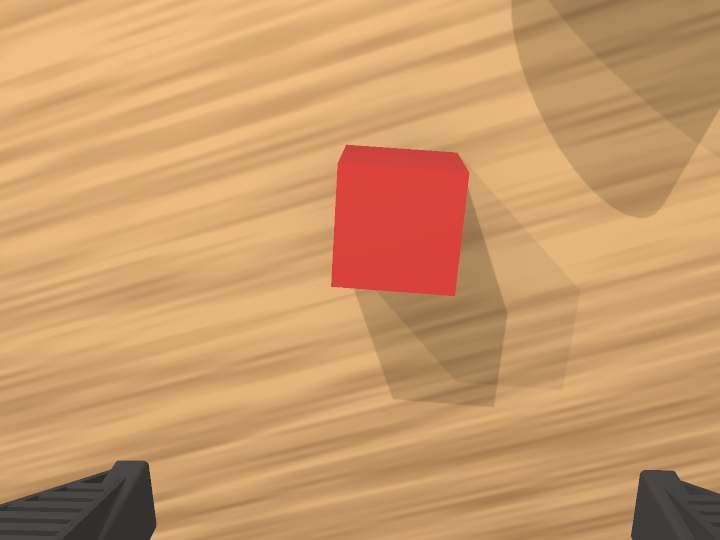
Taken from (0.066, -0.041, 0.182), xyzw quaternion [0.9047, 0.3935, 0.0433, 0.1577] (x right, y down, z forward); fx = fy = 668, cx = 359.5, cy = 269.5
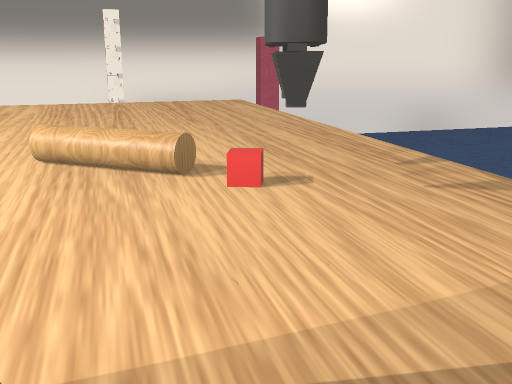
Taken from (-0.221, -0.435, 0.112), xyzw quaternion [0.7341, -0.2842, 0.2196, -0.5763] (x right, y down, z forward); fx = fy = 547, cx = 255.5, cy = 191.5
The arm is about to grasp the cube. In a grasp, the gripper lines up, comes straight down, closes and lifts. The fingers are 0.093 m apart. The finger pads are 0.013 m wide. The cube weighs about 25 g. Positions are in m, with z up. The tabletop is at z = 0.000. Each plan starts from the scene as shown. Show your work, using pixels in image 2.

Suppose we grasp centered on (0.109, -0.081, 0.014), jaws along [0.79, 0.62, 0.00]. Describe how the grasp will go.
Open fingertips: (255, 179) and (272, 159)
Their height above the table: 0.014 m
Way in: clear.
The fingers overlap it by 0.016 m from their tips.
Width at the pads: 0.029 m
Once gripped, the pads press on it head-on.
Weight: about 25 g
Center of mass: (245, 167), 0.014 m horizontally from the middle of where it's gripped
The pads can hold that.
Answer: It's held firmly, and lifts cleanly.

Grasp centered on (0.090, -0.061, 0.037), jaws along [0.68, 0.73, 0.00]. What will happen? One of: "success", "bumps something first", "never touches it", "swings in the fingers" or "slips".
Open fingertips: (230, 151) and (235, 135)
Their height above the table: 0.037 m
Way in: clear.
Between the pads: nothing. They close 0.007 m short of it.
Answer: never touches it

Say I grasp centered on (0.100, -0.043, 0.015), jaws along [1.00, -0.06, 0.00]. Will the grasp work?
Open fingertips: (188, 169) and (268, 157)
Their height above the table: 0.015 m
Way in: clear.
The fingers overlap it by 0.015 m from their tips.
They meet a corner or a slope.
That's too steep for friction to hold.
Answer: No
